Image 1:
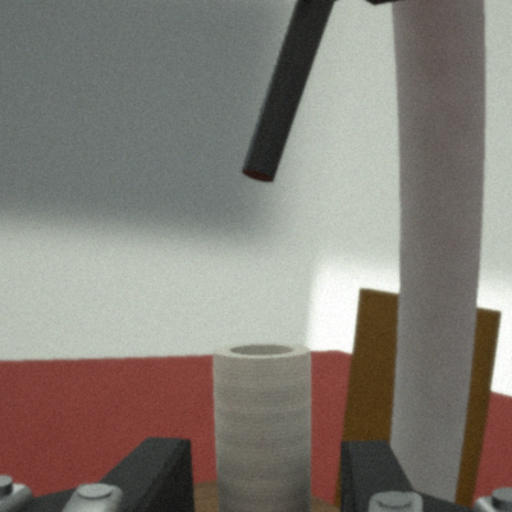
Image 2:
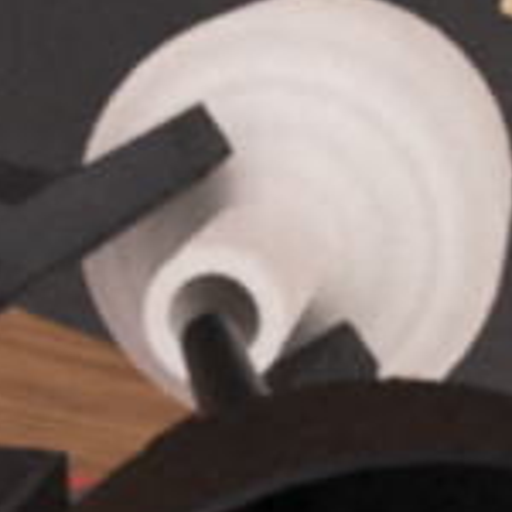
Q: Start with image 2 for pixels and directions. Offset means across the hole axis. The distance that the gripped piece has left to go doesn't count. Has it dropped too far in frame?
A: No
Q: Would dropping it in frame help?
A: Yes
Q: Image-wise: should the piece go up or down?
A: Down
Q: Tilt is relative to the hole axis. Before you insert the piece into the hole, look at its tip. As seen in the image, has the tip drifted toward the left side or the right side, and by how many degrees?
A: The left side, 18 degrees
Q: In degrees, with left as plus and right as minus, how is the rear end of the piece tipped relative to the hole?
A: -18°
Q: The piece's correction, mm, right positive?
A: -6 mm
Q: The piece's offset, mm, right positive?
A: 6 mm
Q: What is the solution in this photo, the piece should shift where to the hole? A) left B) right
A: A
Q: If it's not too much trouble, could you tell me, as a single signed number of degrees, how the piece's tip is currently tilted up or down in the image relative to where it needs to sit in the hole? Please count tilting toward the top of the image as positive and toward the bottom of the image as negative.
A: +6°
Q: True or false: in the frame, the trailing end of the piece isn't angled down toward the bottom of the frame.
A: False
